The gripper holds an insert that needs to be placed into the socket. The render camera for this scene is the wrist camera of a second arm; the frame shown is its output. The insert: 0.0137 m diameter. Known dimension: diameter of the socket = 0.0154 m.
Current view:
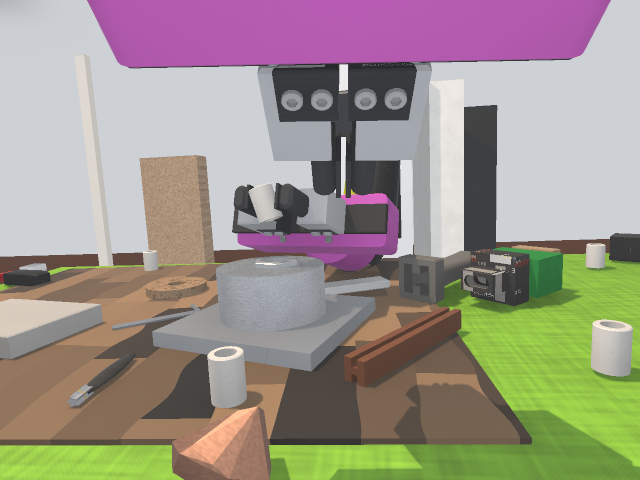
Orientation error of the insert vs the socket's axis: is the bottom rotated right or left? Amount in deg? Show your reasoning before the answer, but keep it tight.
Bottom at (271, 219)
10 mm back along its center line: (265, 202)
If it were straight, that would be at (270, 201)
The difference has a component of 4.9 px left
At about 1.81 px/mm, that's 4.9 / 1.81 = 2.7 mm
Its back end leans asin(2.7 / 10) = 16° that way, so its bottom points right
=> Right, 16 deg

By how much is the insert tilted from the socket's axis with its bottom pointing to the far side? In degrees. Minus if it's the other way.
-11
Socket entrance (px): (276, 259)
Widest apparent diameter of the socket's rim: 27 px
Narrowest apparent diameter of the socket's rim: 5 px
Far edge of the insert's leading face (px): (272, 220)
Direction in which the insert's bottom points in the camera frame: [0.34, 0.94, -0.02]
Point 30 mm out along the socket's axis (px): (273, 207)
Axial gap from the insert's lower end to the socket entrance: 23.7 mm
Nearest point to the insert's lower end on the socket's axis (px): (273, 218)
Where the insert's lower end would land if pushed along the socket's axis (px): (273, 261)
